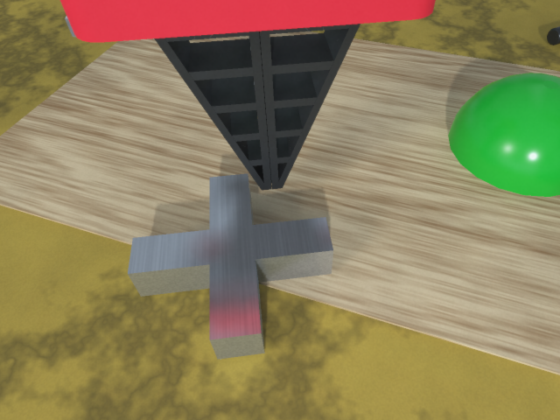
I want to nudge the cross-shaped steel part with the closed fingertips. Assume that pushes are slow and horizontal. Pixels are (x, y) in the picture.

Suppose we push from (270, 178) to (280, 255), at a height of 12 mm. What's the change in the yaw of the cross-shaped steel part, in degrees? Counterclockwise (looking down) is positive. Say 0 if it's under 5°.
-23
